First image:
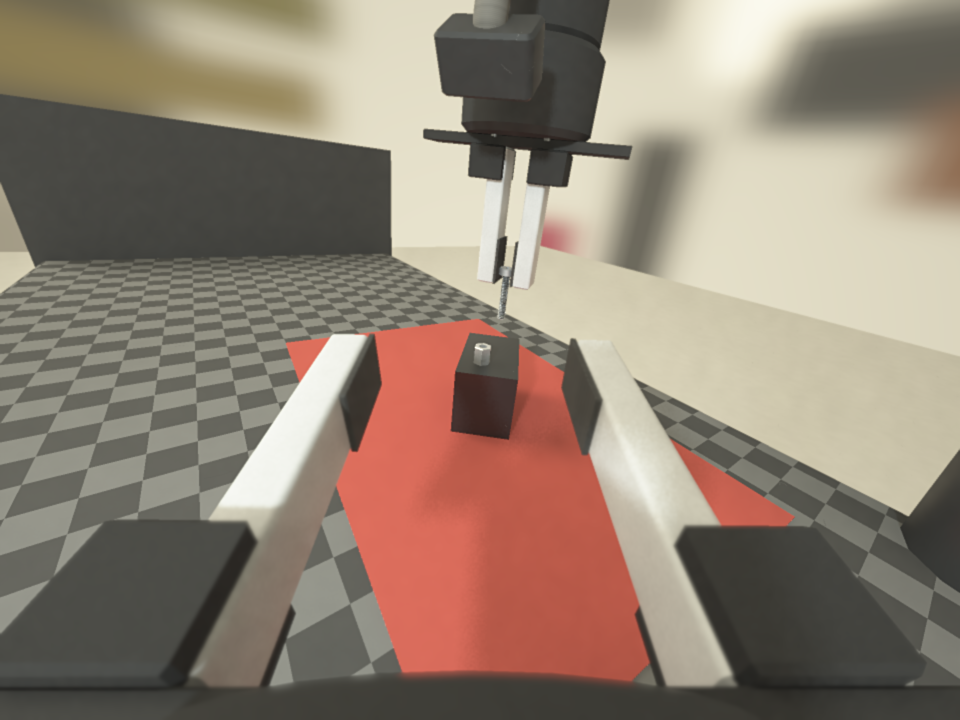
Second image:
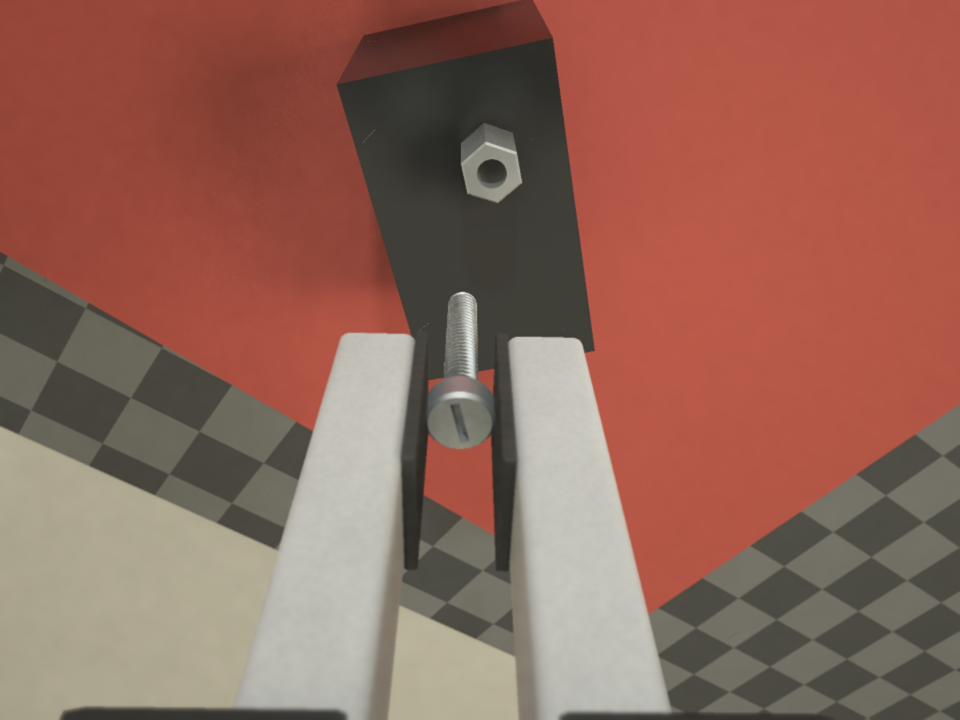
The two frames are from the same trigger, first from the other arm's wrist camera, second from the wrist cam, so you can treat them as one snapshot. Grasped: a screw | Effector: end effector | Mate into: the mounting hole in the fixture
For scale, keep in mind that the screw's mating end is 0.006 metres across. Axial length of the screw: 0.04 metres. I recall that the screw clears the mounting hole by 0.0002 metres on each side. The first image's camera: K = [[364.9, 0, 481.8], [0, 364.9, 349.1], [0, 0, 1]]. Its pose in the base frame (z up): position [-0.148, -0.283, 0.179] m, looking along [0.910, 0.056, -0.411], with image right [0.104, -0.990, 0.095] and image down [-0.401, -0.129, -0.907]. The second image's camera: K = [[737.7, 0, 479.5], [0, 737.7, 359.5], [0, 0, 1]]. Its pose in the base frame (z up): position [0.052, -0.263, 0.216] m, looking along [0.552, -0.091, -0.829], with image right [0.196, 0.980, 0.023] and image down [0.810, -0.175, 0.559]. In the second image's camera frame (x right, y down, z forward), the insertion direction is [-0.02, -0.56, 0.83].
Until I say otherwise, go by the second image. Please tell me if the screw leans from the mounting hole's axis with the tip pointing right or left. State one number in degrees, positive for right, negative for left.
1
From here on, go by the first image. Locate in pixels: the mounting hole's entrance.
(483, 346)
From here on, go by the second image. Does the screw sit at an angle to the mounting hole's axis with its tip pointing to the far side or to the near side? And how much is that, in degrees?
2 deg to the far side
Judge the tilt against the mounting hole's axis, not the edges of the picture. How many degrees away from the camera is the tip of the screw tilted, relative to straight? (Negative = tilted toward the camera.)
2°
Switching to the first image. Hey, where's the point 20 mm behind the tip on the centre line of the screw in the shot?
(504, 293)
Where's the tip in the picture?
(500, 318)
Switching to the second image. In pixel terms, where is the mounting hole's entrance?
(491, 174)
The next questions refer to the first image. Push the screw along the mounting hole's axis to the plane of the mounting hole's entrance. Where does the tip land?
(498, 338)
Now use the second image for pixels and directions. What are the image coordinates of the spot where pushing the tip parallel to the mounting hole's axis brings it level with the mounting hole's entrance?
(462, 265)
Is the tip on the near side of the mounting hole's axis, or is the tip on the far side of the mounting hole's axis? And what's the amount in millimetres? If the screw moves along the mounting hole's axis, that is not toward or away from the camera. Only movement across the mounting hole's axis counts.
21 mm to the far side
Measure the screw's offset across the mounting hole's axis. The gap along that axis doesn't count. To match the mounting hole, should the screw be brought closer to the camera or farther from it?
Closer
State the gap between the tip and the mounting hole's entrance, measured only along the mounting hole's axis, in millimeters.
17
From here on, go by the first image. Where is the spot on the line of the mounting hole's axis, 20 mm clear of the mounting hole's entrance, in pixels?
(485, 321)
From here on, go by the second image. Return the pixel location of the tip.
(462, 304)
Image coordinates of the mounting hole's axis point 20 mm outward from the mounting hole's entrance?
(495, 211)
